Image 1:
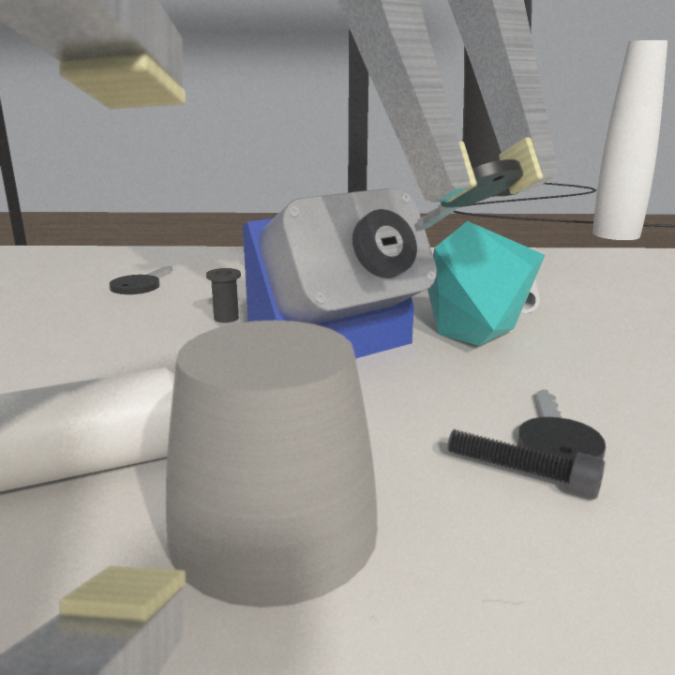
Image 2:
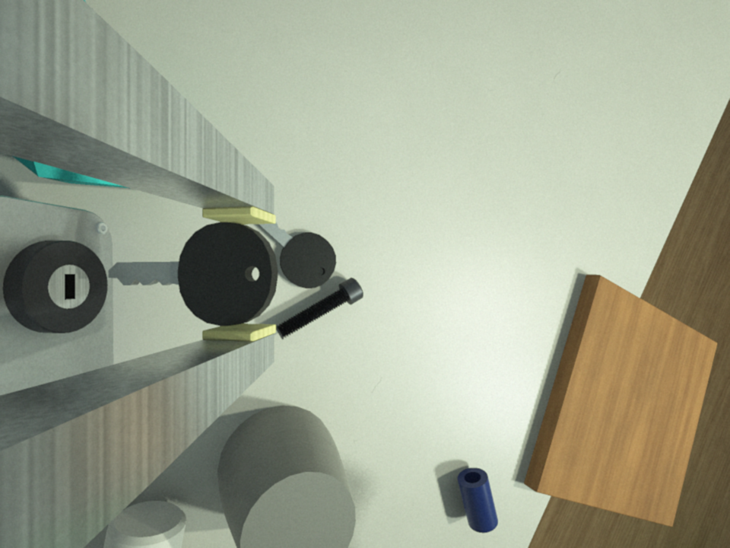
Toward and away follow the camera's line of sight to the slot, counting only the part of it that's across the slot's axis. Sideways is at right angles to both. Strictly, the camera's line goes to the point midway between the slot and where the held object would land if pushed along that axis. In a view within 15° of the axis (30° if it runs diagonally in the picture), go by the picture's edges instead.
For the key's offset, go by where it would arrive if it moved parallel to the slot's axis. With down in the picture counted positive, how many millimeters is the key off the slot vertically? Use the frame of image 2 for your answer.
-3.7 mm
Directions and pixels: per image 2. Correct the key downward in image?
Yes
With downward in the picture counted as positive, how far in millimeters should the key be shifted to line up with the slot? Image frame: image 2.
+3.7 mm
